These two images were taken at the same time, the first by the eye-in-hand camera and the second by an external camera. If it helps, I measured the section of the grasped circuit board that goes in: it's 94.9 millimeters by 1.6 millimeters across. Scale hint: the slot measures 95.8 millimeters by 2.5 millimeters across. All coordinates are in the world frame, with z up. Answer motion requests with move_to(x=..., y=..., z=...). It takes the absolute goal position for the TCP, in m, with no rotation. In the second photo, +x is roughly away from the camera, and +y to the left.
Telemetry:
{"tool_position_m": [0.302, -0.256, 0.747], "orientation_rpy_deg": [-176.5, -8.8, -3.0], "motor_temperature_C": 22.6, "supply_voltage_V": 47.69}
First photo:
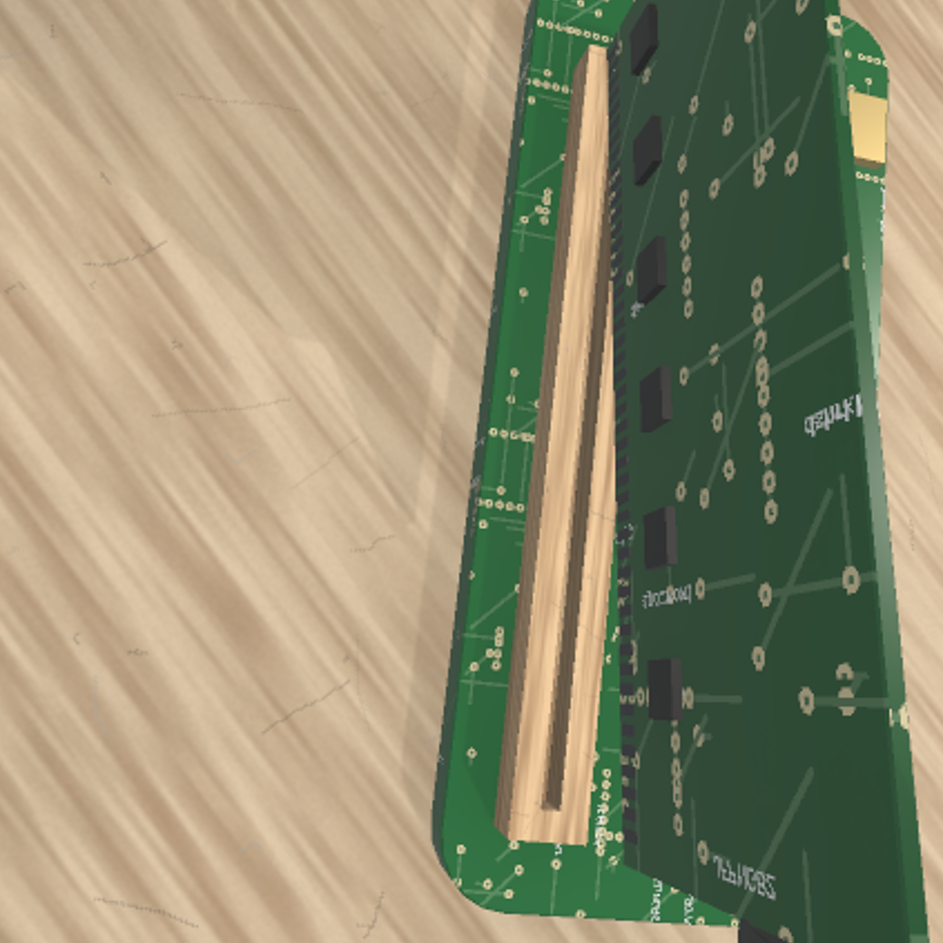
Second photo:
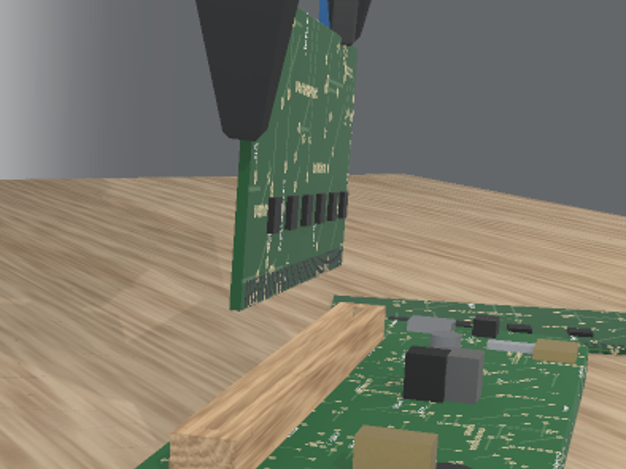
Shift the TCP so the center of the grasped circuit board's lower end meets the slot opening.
move_to(x=0.304, y=-0.257, z=0.734)

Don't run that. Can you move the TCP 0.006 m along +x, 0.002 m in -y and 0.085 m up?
move_to(x=0.308, y=-0.258, z=0.832)

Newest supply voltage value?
47.69 V
